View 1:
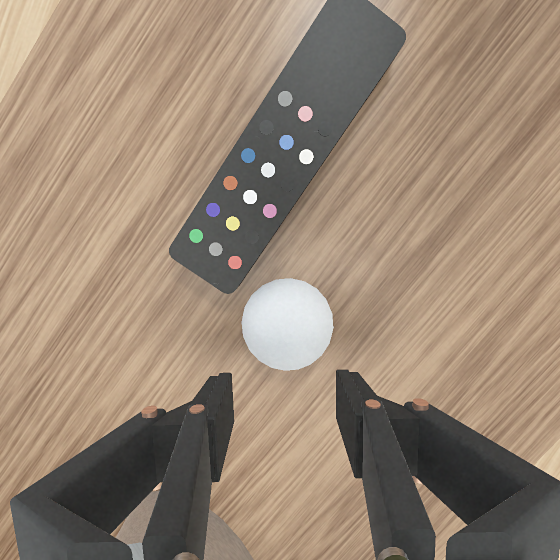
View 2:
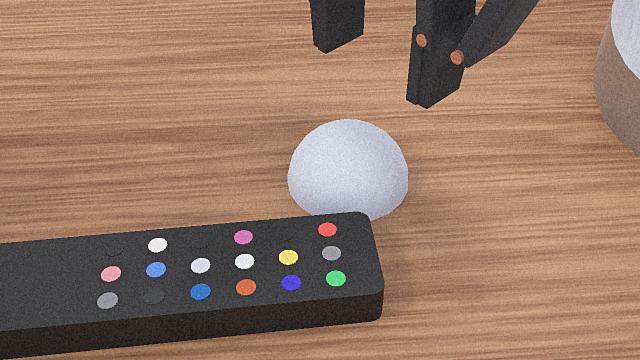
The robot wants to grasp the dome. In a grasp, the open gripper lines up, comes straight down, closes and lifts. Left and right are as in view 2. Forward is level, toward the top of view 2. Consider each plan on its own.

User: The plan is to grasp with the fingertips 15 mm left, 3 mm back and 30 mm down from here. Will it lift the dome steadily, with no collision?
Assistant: No.

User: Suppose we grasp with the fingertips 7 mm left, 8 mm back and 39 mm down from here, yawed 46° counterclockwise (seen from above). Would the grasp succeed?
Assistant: No

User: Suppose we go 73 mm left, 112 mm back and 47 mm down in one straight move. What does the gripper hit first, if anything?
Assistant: The remote

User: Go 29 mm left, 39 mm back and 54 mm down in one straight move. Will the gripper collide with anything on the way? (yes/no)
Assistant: yes

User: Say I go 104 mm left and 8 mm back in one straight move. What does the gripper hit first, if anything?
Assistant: Nothing

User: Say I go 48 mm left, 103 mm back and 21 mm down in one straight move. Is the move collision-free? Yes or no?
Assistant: Yes
